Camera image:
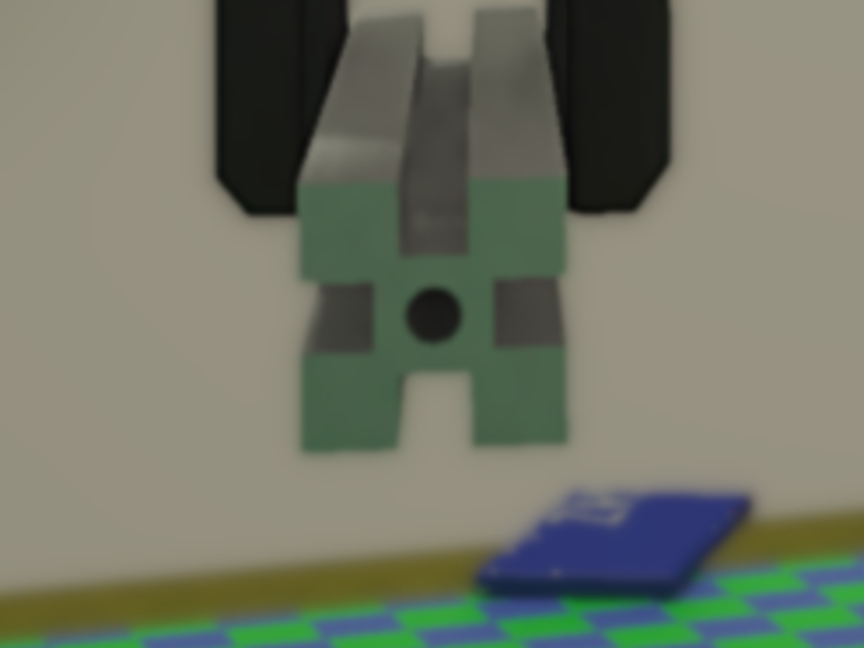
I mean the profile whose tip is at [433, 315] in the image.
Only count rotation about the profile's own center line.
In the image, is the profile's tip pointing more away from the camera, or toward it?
Toward
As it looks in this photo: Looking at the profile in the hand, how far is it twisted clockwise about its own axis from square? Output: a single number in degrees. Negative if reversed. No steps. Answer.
0
